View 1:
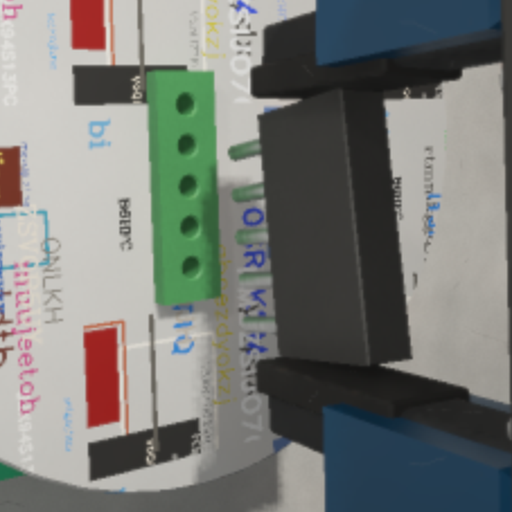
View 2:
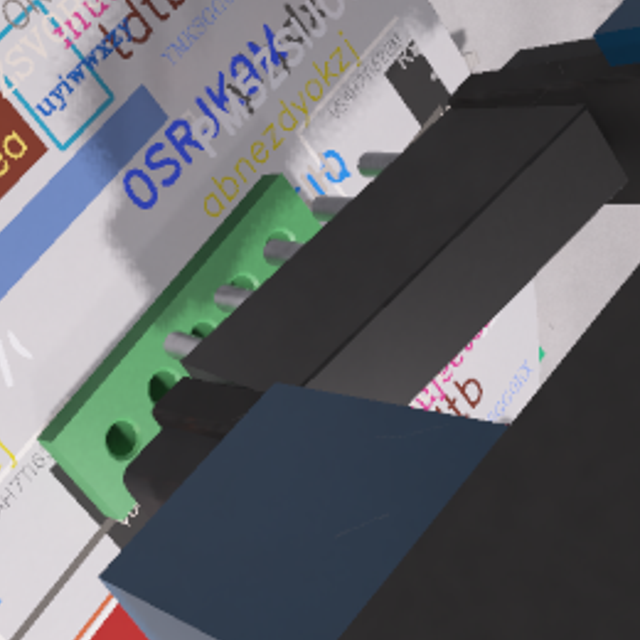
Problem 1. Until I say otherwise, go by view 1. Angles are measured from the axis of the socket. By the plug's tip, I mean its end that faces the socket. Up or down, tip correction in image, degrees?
Up 9°

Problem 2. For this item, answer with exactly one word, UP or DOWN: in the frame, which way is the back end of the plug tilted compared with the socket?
UP

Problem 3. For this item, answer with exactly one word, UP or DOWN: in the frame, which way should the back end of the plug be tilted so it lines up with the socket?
DOWN

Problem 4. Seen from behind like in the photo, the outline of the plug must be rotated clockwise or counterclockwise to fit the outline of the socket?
counterclockwise

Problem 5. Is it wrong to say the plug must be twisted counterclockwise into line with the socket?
No

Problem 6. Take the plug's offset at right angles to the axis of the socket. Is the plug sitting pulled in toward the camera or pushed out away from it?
Pushed out away from the camera, 6.8 mm.

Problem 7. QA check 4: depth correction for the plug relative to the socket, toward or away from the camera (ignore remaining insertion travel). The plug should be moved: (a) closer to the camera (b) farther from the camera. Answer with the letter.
a

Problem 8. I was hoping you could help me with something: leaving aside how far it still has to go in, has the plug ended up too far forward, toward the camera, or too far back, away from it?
back

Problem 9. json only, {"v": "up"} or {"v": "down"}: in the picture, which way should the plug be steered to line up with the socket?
{"v": "up"}
